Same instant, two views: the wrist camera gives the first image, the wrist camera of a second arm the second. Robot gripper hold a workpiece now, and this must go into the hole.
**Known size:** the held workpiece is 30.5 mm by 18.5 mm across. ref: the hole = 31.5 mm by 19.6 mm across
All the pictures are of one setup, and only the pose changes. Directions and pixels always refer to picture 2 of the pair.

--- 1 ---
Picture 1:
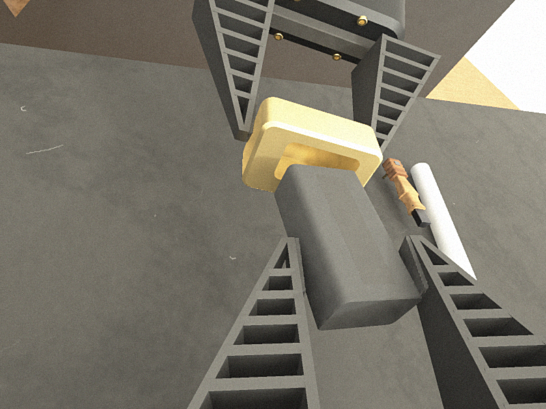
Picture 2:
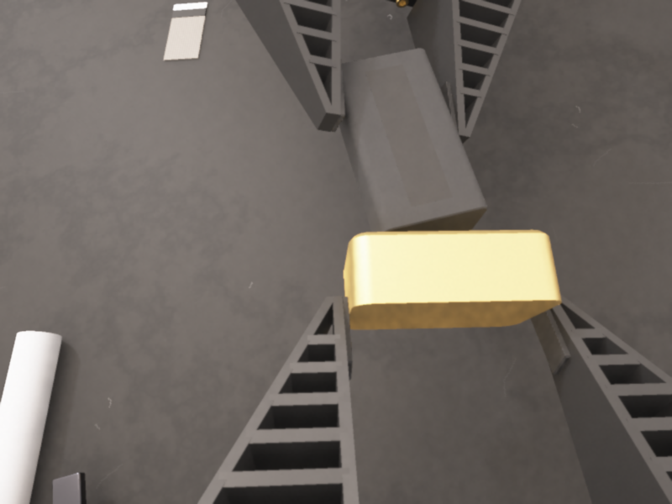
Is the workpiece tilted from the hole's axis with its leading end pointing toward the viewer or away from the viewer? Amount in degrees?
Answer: 3.3 degrees away

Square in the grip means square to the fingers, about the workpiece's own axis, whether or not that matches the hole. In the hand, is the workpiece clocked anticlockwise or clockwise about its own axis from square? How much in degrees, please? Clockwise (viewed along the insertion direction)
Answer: 18.8 degrees clockwise

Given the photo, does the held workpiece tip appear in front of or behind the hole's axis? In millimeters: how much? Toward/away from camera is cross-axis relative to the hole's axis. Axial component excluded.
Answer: 2.2 mm behind

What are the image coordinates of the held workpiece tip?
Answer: [430, 231]

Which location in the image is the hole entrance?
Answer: [432, 250]

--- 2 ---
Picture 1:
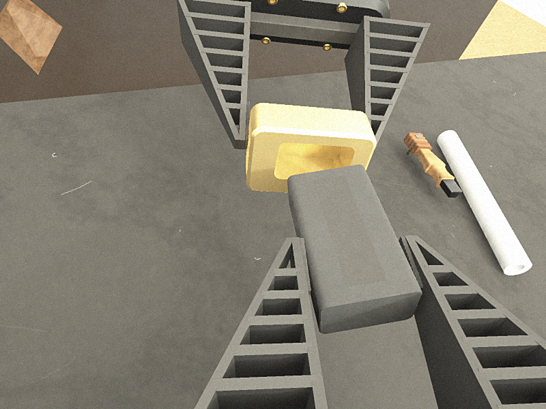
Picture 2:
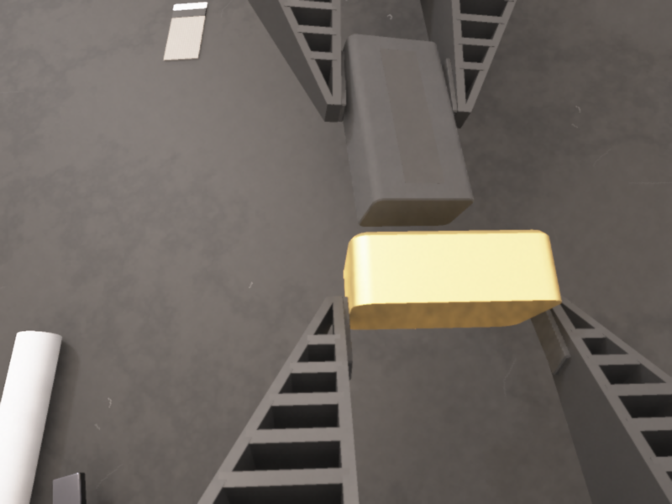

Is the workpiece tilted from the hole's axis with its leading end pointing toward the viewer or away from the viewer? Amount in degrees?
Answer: 1.3 degrees away

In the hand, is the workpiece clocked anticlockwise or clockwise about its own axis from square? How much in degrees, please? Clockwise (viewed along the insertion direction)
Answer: 7.1 degrees anticlockwise

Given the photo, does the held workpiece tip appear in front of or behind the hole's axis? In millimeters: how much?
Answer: 0.7 mm behind

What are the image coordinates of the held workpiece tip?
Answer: [415, 214]

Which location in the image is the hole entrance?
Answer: [432, 250]

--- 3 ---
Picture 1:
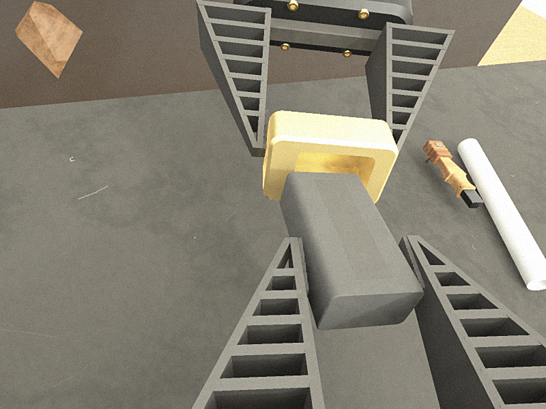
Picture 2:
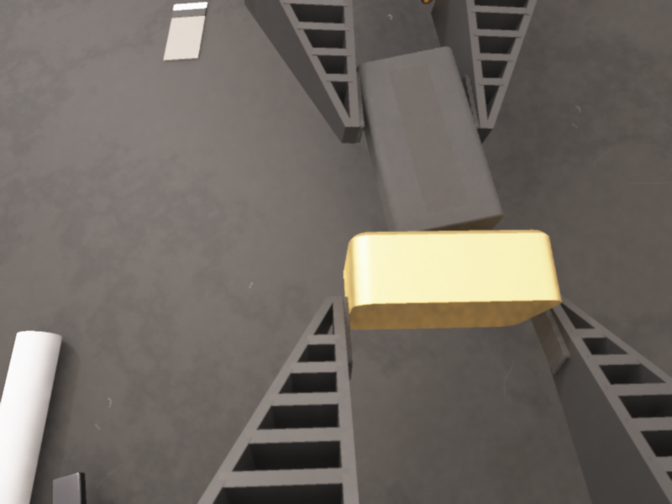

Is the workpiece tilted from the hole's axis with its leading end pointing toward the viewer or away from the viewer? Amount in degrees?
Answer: 6.0 degrees away

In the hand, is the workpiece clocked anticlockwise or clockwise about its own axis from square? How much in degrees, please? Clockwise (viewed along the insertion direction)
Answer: 9.3 degrees clockwise

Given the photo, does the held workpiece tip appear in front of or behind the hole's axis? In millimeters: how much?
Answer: 5.7 mm behind

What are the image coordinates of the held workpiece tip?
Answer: [446, 235]

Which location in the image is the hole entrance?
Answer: [432, 250]

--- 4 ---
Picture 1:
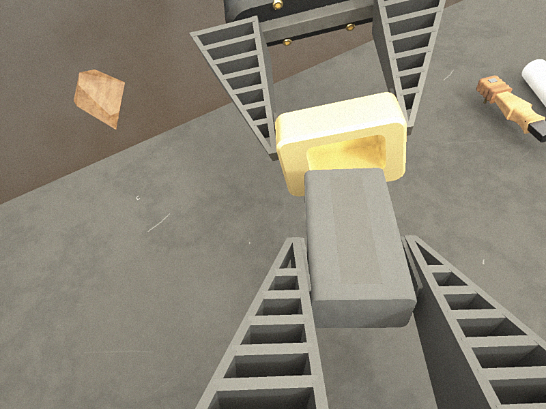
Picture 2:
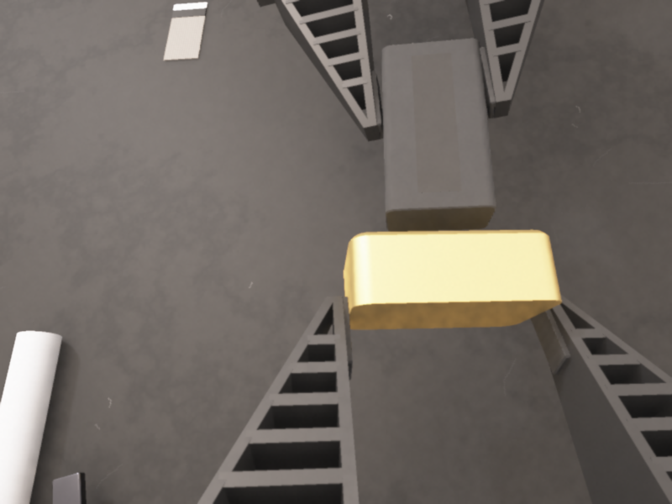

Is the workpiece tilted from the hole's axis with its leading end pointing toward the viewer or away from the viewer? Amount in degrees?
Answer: 1.6 degrees away

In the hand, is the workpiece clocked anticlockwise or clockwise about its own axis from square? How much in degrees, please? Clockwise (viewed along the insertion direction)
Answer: 6.1 degrees anticlockwise

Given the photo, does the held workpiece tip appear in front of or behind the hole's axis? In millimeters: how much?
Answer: 4.7 mm behind

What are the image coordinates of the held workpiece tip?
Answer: [438, 220]

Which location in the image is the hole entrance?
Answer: [432, 250]

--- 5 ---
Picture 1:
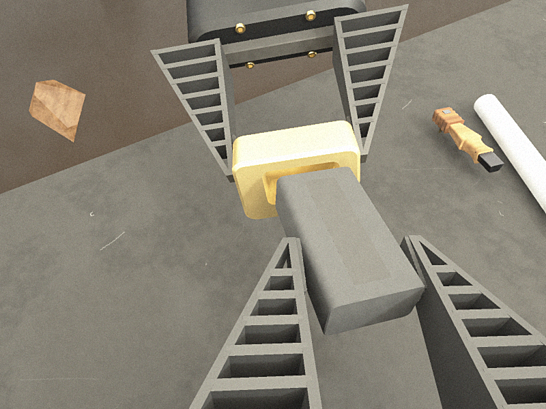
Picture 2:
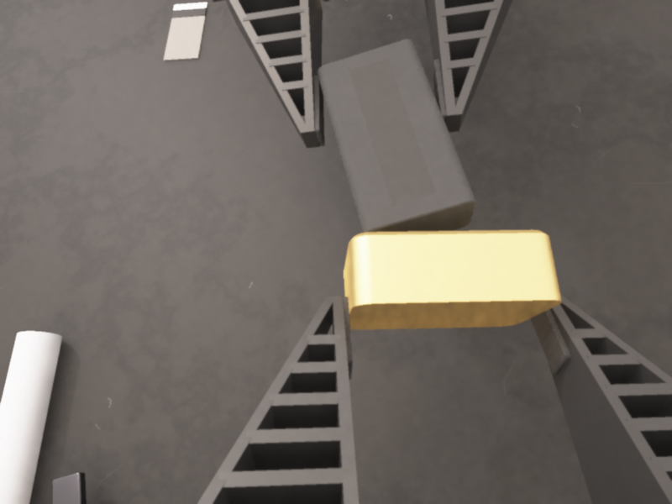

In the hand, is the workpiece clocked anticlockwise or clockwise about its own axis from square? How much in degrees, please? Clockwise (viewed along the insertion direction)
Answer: 0.1 degrees anticlockwise

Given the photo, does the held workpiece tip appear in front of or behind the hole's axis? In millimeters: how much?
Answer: 3.1 mm in front

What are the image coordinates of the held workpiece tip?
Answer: [419, 229]

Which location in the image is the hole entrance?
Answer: [432, 250]

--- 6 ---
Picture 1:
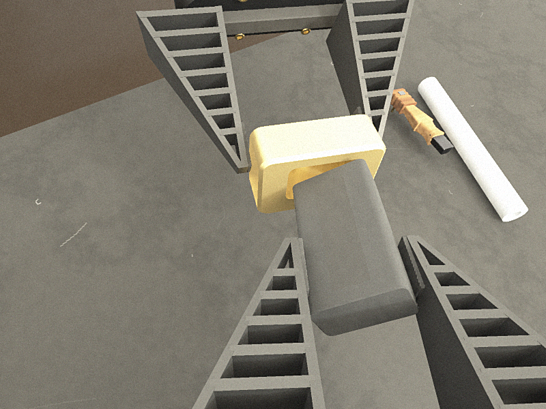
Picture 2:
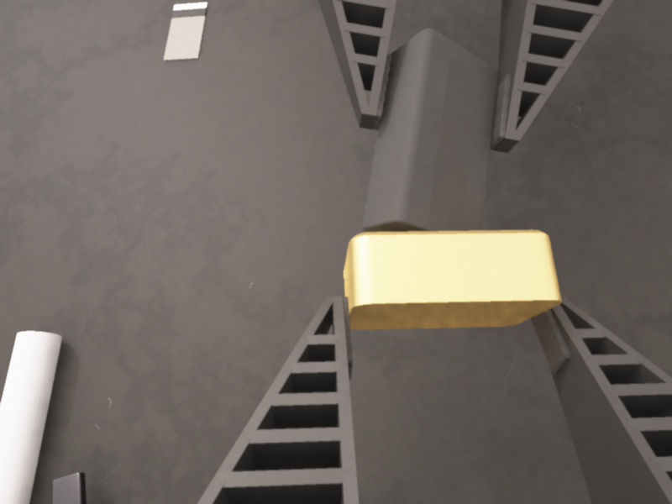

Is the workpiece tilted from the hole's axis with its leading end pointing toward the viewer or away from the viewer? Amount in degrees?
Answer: 5.3 degrees away

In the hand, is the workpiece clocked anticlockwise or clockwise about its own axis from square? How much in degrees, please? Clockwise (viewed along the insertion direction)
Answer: 29.3 degrees anticlockwise

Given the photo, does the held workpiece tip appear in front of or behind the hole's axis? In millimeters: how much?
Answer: 0.1 mm behind

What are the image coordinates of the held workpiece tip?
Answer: [420, 240]

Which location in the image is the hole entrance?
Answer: [432, 250]
